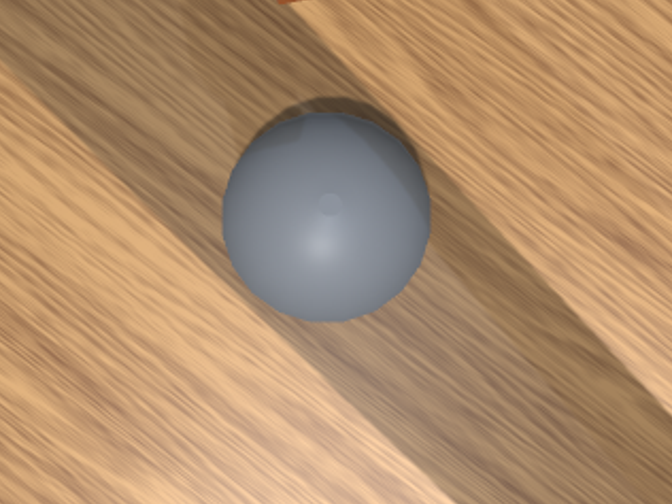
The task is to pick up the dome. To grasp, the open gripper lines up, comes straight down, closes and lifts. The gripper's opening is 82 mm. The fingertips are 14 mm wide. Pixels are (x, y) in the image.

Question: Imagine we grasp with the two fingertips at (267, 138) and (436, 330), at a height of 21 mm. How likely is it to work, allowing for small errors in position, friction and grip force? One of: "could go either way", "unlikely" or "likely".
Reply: could go either way
